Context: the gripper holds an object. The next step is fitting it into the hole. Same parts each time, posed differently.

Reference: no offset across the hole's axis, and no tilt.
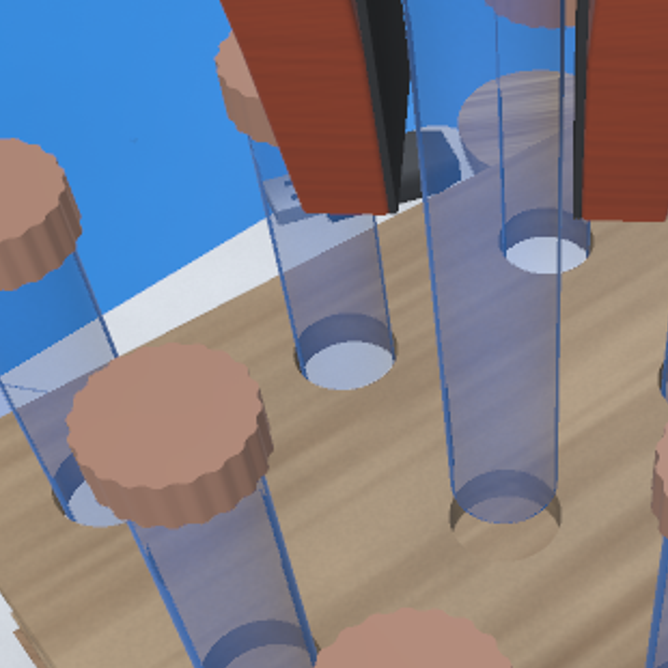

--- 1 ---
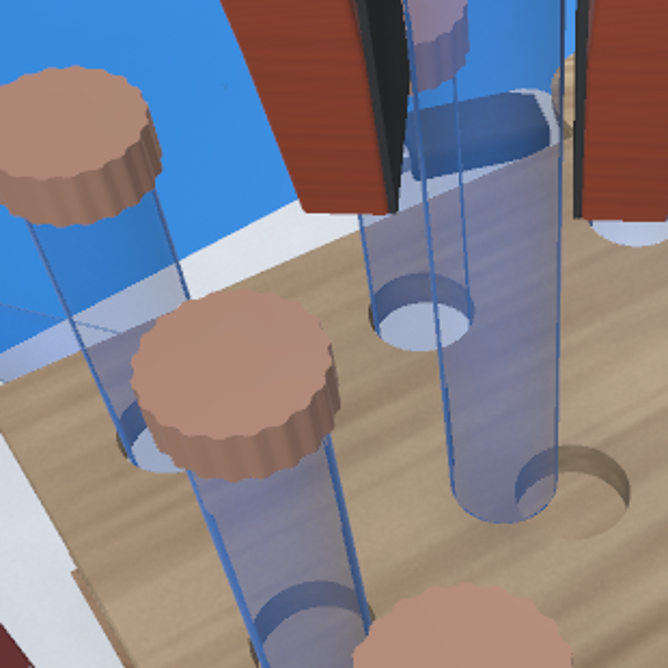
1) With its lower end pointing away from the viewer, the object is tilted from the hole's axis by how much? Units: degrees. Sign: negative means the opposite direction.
-1
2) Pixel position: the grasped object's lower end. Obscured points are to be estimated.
(504, 483)
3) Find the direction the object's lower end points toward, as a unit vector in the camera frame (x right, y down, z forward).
[-0.05, 0.58, 0.82]

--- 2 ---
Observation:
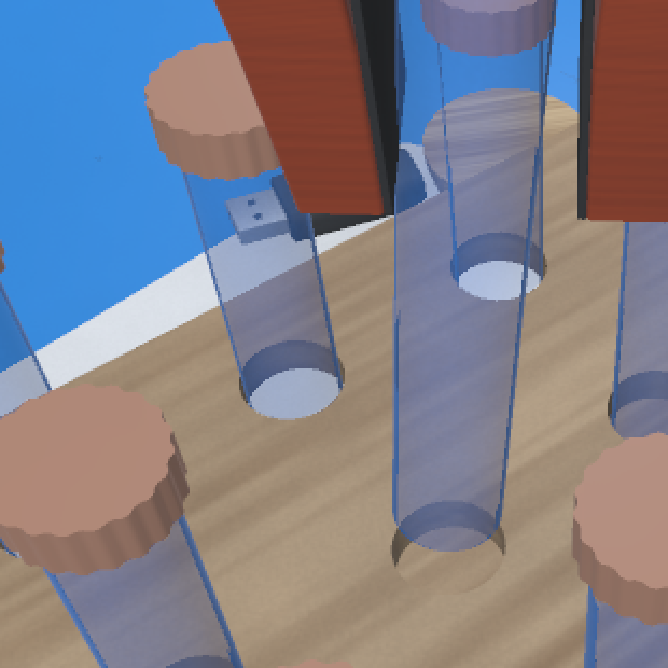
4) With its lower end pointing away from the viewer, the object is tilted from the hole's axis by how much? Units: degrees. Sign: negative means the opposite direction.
-4
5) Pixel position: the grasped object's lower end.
(447, 513)
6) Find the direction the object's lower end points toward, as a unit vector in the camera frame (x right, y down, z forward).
[-0.13, 0.64, 0.75]

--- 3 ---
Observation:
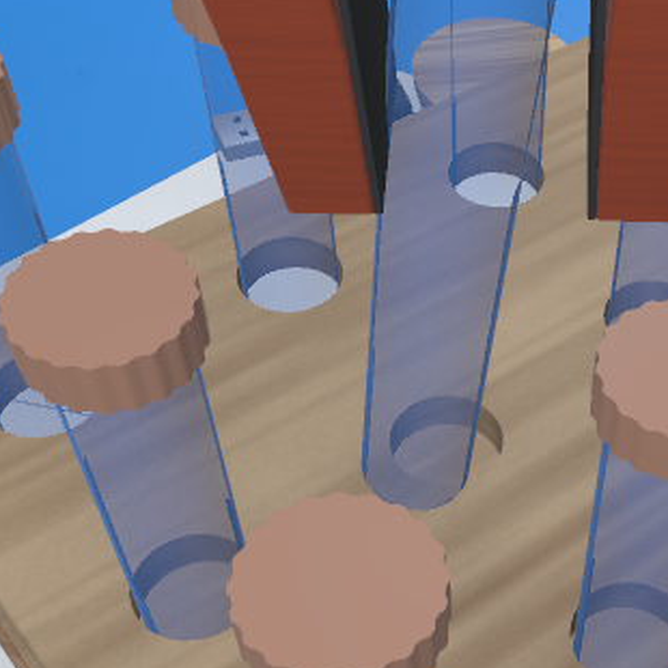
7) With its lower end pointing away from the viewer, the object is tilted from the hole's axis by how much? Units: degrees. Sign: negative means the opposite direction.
2
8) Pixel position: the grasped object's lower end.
(415, 469)
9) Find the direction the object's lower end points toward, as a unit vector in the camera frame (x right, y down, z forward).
[-0.20, 0.54, 0.82]

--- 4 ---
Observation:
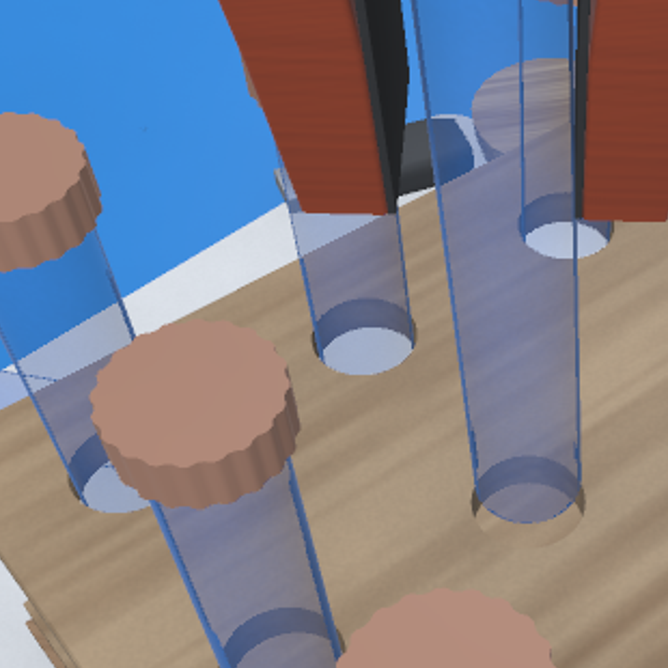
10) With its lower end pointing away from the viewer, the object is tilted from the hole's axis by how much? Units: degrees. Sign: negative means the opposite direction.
0
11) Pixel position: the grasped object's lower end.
(528, 483)
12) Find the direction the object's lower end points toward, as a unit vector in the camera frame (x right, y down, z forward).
[-0.01, 0.57, 0.82]

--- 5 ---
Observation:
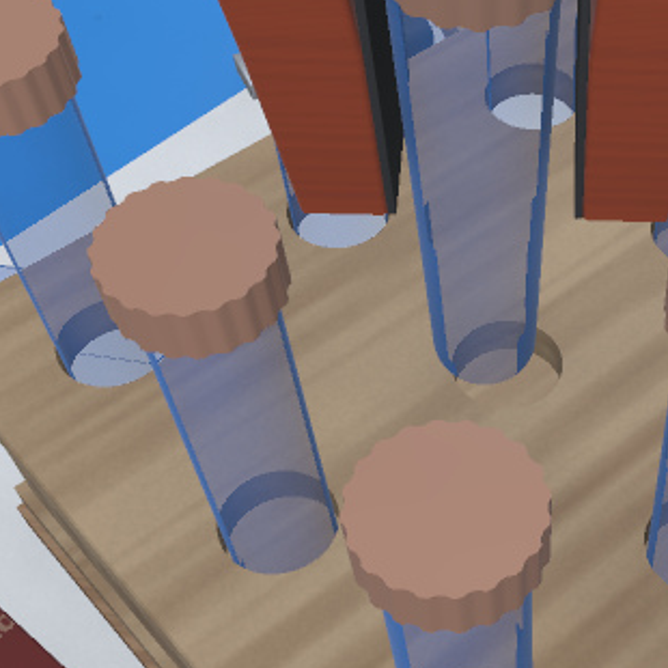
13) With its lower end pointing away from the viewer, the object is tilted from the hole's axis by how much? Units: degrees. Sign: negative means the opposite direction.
18
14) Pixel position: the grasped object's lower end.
(484, 338)
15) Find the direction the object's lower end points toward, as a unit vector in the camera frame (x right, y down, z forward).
[-0.09, 0.23, 0.97]

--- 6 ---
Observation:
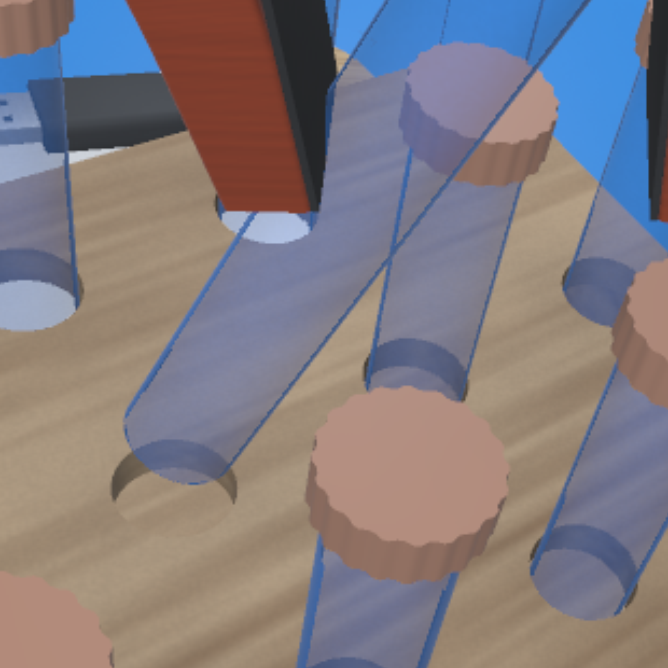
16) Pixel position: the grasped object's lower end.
(178, 439)
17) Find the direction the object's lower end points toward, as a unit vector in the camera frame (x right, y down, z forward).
[-0.59, 0.48, 0.65]

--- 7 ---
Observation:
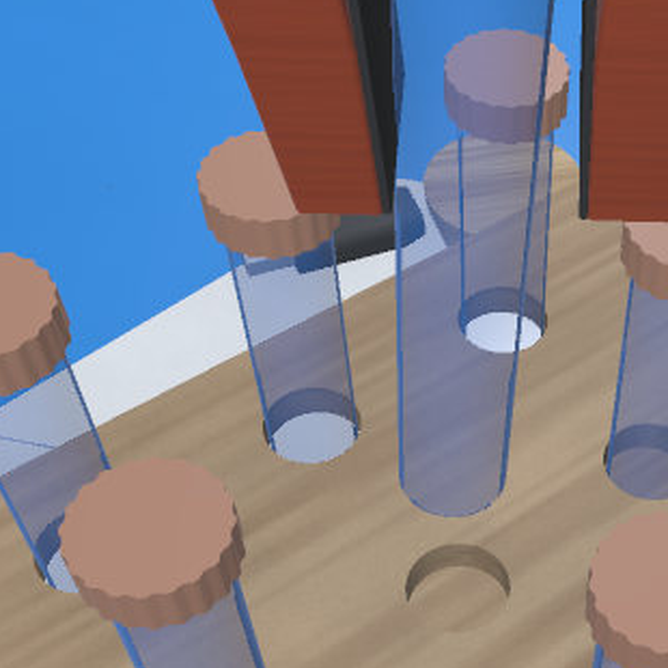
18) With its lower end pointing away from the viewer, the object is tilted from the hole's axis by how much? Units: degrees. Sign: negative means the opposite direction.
1
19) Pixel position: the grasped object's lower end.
(452, 477)
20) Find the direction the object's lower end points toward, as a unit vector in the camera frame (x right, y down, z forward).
[-0.13, 0.56, 0.82]
